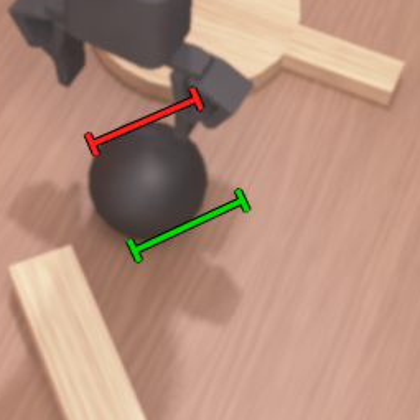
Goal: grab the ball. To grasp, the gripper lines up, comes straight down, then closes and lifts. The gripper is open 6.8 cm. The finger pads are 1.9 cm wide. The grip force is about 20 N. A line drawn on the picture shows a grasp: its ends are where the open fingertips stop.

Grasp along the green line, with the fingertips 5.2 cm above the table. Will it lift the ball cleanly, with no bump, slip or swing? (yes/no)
no
